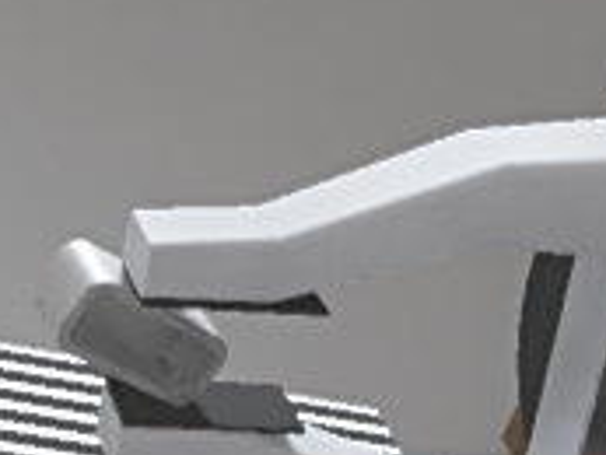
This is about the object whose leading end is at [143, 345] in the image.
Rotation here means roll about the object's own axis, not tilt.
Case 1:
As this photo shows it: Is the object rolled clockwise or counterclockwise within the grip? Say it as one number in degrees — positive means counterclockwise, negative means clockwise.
-27
